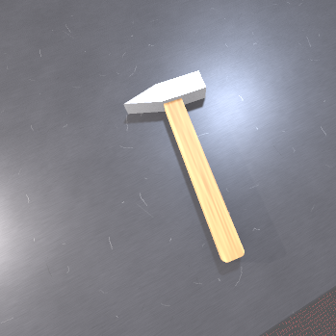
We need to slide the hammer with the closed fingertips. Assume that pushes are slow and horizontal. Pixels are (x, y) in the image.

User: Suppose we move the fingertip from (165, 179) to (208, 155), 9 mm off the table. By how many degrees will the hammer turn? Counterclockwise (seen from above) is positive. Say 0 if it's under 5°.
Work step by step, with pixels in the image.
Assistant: In the image, it goes mostly right.
The center of mass is at (175, 102).
The push's line passes below the center of mass.
Pushing right, below the center of mass, turns it counterclockwise.
Answer: 20
